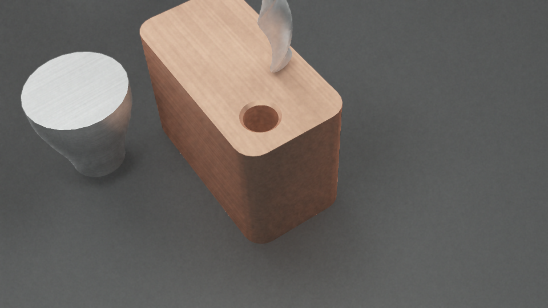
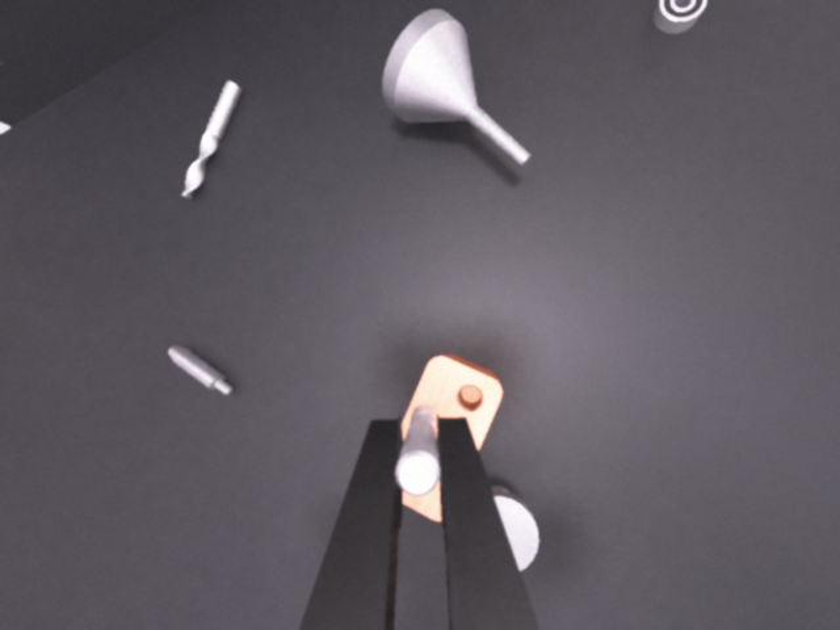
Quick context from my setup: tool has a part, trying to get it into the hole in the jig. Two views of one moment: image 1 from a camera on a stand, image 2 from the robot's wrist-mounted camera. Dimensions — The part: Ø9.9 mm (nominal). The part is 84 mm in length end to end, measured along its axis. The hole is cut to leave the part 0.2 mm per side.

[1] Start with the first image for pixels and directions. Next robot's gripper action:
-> Tilt the part's rear end 5° right and 7° to the far side, pivoting on its leading end. Move the part 0.7 cm left and 2.1 cm to the near side. Then push it straight in.
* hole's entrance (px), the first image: (260, 116)
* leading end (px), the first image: (281, 61)
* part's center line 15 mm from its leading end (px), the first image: (276, 29)
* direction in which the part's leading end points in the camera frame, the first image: [0.11, 0.50, 0.86]
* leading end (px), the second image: (423, 410)
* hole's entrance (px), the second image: (469, 398)
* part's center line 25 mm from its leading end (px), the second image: (422, 421)
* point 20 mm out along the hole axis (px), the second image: (467, 405)
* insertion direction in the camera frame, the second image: [0.18, 0.09, 0.98]
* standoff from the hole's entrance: 0.1 cm
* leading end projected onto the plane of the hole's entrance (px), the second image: (424, 410)
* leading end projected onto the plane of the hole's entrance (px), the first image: (281, 63)
